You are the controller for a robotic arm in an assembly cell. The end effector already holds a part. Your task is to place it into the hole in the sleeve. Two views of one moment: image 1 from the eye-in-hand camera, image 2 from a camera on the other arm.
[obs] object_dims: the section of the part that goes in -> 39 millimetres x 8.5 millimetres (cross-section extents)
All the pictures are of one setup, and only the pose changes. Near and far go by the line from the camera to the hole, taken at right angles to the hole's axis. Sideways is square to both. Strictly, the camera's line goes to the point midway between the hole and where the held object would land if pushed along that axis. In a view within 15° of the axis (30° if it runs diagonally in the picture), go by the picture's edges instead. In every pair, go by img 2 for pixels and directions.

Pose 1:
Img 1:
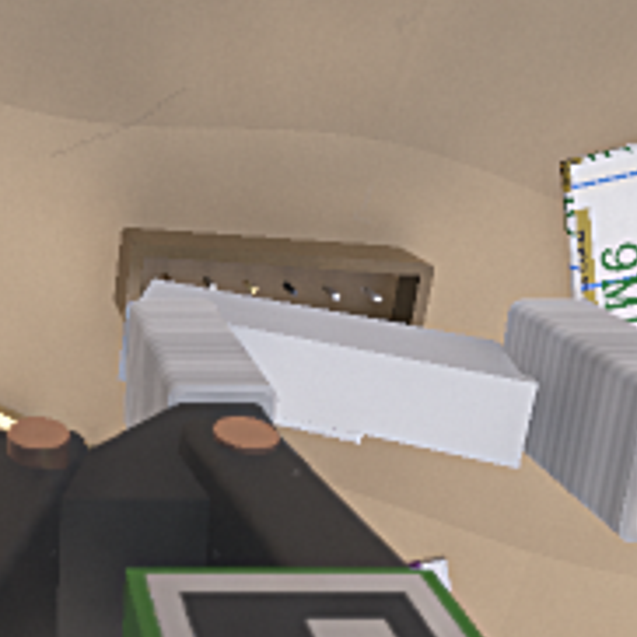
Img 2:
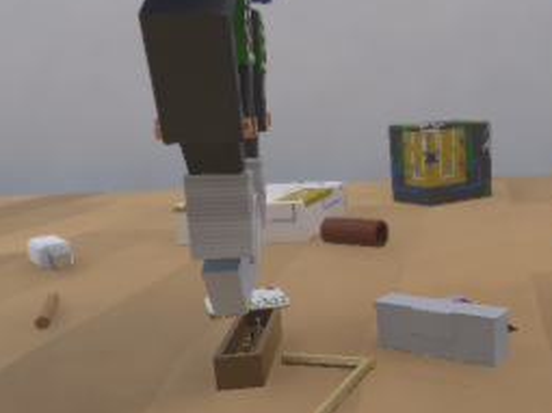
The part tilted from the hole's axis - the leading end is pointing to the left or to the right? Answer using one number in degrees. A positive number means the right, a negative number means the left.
5

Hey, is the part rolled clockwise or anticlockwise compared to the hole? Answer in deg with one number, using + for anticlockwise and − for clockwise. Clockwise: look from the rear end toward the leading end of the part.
-1

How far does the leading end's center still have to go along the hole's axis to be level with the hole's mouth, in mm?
17.6 mm

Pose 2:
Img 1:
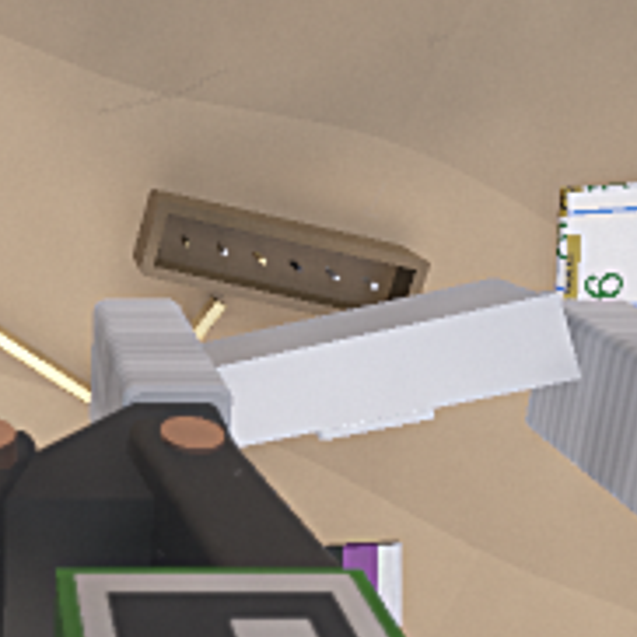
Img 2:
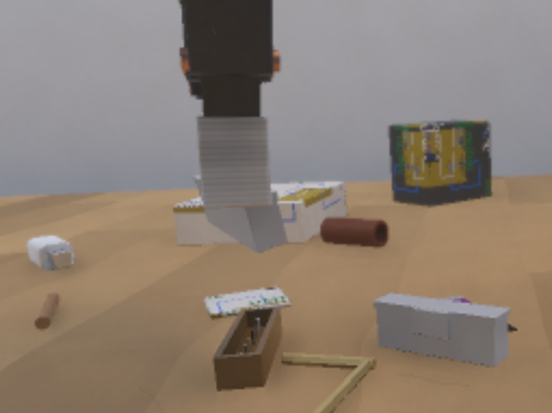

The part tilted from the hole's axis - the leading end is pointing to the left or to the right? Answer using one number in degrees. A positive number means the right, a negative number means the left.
8

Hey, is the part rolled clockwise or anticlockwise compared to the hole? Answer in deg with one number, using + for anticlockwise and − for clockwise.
29

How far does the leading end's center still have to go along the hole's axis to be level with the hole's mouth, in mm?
29.1 mm

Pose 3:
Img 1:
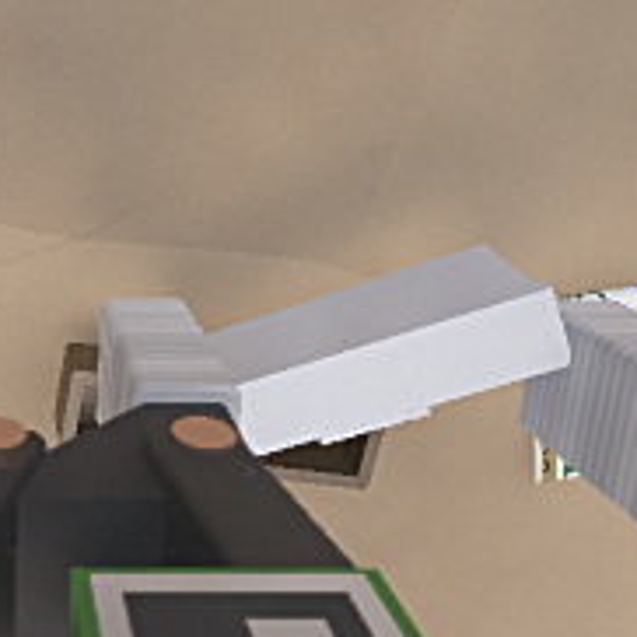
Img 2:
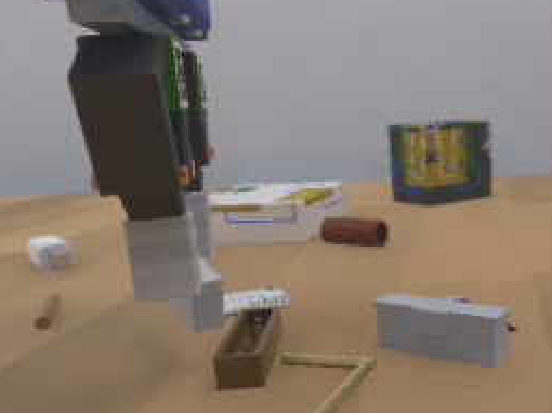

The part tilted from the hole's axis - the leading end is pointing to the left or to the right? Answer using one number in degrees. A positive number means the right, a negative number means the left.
-2

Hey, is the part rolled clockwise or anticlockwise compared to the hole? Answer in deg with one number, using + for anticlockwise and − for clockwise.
31

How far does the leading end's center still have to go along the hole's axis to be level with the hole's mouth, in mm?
6.5 mm
